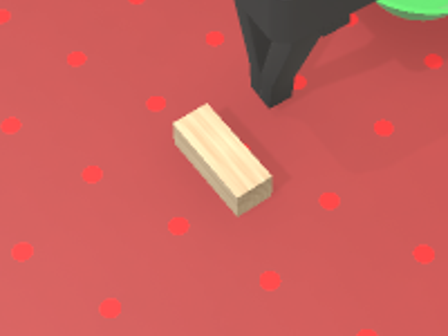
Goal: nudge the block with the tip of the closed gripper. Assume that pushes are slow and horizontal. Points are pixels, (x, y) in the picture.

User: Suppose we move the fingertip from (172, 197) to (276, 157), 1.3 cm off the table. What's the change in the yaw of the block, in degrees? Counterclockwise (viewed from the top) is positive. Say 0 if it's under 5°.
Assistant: 56
